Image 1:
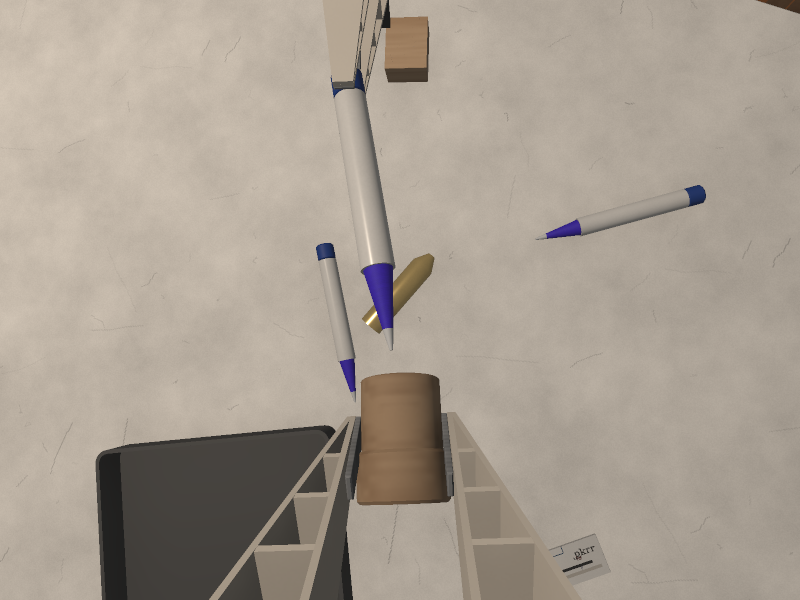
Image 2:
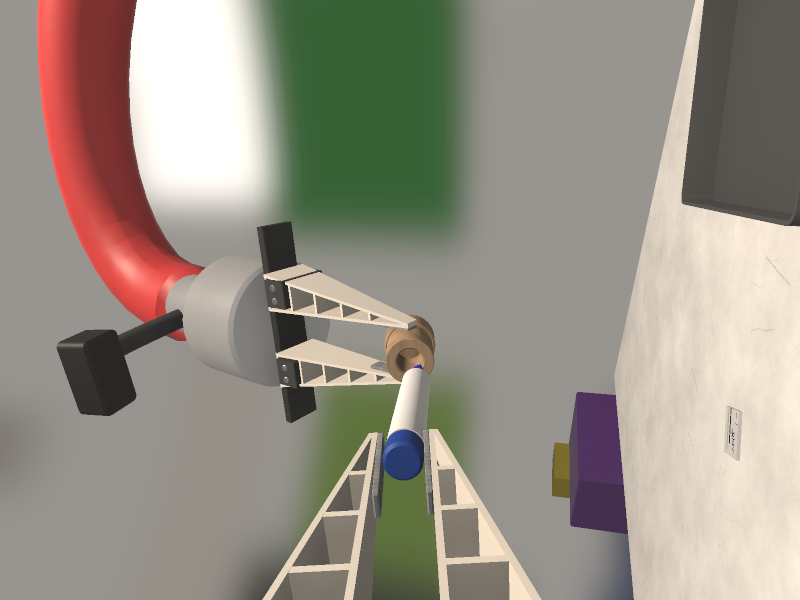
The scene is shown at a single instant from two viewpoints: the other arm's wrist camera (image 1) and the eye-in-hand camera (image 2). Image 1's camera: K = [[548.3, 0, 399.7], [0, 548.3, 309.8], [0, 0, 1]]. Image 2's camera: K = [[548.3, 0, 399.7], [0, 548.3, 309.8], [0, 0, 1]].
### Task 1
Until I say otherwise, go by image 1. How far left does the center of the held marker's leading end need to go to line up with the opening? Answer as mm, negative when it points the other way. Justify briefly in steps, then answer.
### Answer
Leading end at [391, 350], opening at [400, 380]
Gap along the axis ≈ 11.1 mm
Pushed straight in, it lands at [392, 383]
Its miss has a component of 7.8 px left
Scale that way ≈ 3.15 px/mm
Offset = 7.8 / 3.15 = 2.5 mm
Answer: -2.5
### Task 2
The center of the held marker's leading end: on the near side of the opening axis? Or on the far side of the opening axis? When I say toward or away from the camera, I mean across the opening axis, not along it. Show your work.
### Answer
Image 1: leading end at [391, 350], opening at [400, 380]
Image 2: leading end at [419, 364], opening at [409, 361]
Let g be the gap along the axis, d the offset away from image 1's camera, and s the offset to the right in image 1
s ≈ -2.5 mm
In image 1 it looks 9.9 mm out along the axis: 0.98 g - 0.19 d = 9.9
In image 2 it looks 4.5 mm across the axis (right is positive): 0.99 d + 0.13 s = 4.5
Solving: g = 11.0 mm, d = 4.9 mm
Answer: Far side
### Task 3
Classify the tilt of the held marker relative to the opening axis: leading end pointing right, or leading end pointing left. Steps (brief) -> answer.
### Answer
Leading end at [391, 350]
50 mm back along its center line: [368, 212]
If it were straight, that would be at [387, 213]
The difference has a component of 18.5 px left
At about 2.82 px/mm, that's 18.5 / 2.82 = 6.6 mm
Its tail end leans asin(6.6 / 50) = 8° that way, so its leading end points right
Answer: Right
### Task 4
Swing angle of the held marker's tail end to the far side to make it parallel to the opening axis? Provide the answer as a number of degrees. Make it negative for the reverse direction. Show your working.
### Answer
Leading end at [391, 350]
50 mm back along its center line: [368, 212]
If it were straight, that would be at [387, 213]
The difference has a component of 3.1 px to the near side
At about 1.37 px/mm, that's 3.1 / 1.37 = 2.3 mm
Its tail end leans asin(2.3 / 50) = 3° that way, so its leading end points to the far side
Answer: 3
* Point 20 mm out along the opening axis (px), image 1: [398, 319]
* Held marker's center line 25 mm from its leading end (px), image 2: [416, 379]
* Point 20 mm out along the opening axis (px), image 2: [409, 377]
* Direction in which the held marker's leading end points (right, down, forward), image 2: [0.08, -0.16, 0.98]
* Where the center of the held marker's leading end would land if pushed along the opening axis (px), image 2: [418, 355]
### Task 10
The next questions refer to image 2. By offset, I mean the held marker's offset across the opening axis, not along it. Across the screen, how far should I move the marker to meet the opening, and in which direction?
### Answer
4.6 mm to the left
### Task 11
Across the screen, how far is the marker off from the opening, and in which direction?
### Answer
4.6 mm to the right
